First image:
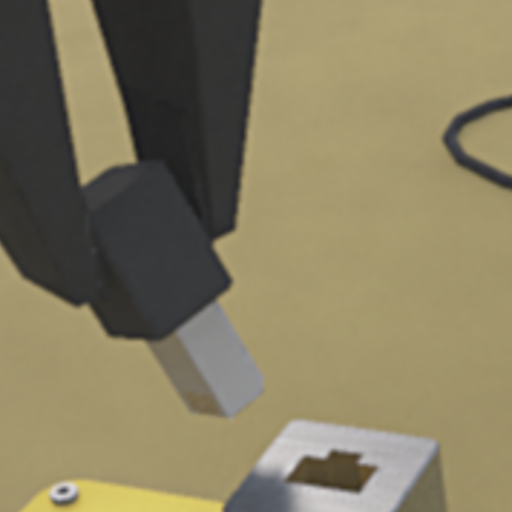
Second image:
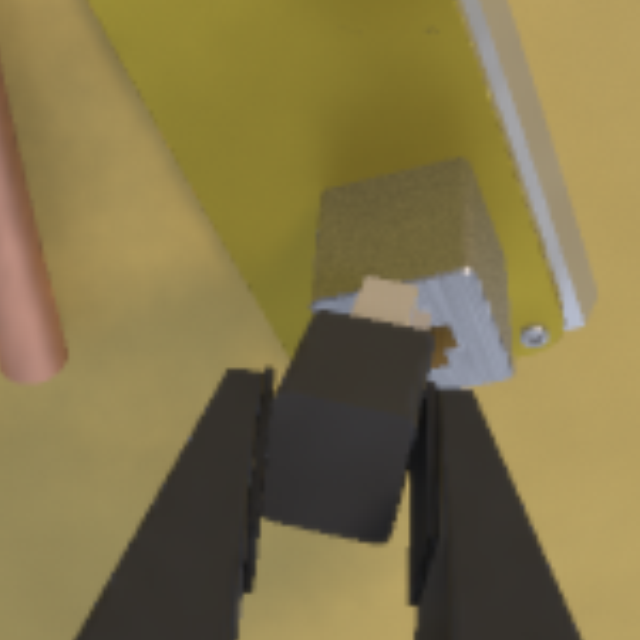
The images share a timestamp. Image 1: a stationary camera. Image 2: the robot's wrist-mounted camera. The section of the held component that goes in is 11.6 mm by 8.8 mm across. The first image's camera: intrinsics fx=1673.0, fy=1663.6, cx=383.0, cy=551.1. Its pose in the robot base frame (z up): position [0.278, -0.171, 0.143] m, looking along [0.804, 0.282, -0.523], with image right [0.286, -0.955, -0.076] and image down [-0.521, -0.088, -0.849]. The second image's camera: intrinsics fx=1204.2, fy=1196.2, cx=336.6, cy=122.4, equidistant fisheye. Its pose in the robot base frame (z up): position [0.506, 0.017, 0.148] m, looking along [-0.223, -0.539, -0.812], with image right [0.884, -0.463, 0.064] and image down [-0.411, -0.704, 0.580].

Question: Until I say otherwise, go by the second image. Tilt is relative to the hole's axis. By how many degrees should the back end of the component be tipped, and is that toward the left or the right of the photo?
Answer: 8°, toward the right.
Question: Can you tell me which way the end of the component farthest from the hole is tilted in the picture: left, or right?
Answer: Left
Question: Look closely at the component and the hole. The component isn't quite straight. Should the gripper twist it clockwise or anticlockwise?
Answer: anticlockwise
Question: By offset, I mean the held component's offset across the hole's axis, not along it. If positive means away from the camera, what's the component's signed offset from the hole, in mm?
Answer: -14 mm
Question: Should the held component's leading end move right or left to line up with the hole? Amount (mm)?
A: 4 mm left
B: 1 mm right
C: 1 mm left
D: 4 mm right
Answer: D
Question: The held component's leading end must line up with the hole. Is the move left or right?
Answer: right
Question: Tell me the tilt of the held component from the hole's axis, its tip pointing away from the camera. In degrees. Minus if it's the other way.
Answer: +20
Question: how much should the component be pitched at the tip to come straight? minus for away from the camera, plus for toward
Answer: +20°
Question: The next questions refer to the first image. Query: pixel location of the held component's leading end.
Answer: (227,402)
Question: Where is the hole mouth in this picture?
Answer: (331,474)
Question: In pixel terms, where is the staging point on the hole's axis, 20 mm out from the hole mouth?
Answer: (309,350)
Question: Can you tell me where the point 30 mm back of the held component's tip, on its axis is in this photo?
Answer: (112,216)
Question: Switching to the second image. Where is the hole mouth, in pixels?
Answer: (415,343)
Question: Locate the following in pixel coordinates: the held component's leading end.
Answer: (386,321)
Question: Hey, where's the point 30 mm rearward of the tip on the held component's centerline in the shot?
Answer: (340,450)
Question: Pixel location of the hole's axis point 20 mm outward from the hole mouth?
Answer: (414,459)
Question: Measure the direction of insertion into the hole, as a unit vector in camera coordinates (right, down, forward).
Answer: [0.05, -0.61, 0.79]
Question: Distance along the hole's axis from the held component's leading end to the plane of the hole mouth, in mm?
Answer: 9 mm
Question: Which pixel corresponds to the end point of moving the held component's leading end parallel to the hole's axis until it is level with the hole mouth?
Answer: (387,270)
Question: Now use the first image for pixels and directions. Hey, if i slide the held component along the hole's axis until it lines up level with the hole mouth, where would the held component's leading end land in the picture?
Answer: (239,456)
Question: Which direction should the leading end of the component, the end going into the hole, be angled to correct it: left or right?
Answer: left
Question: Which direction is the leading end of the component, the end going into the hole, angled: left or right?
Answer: right
